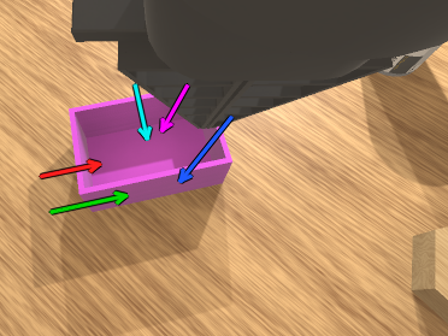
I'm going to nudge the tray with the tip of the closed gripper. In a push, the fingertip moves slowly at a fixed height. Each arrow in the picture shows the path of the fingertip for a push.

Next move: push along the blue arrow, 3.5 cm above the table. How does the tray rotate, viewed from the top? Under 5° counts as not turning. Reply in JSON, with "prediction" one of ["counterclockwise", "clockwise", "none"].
{"prediction": "clockwise"}
